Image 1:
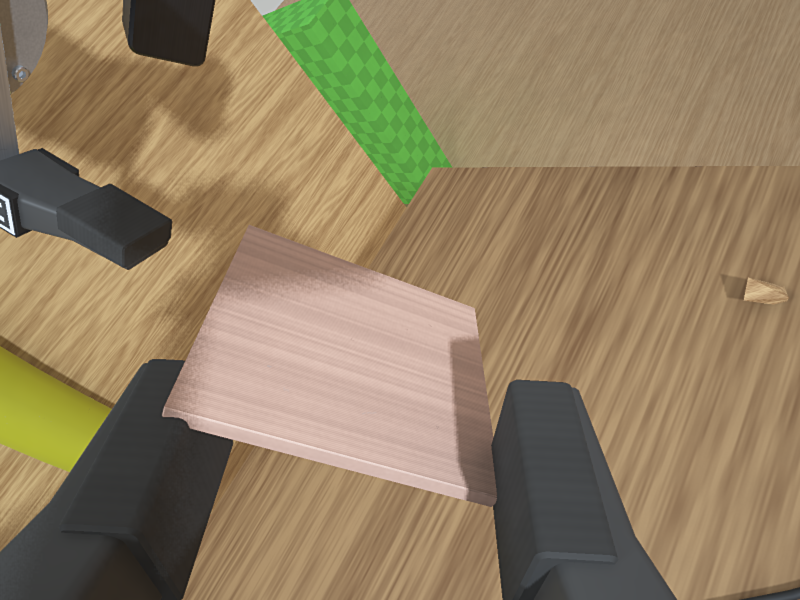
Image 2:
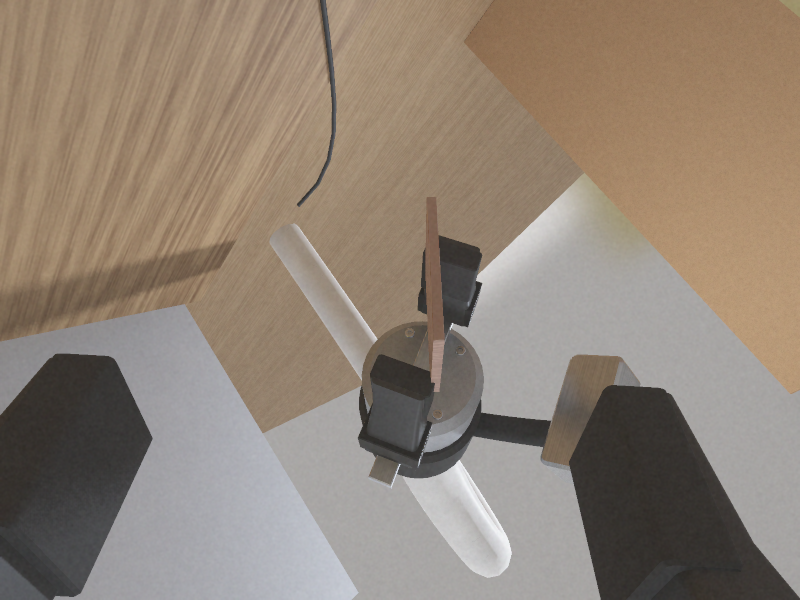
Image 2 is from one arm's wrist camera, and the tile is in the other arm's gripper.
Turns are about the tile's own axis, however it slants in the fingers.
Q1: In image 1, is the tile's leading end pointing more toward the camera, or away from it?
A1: away

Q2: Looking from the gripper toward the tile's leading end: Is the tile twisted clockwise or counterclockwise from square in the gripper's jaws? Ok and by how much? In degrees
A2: 22 deg clockwise

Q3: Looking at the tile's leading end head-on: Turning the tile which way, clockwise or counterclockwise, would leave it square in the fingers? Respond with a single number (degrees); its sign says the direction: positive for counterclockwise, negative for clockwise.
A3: -22
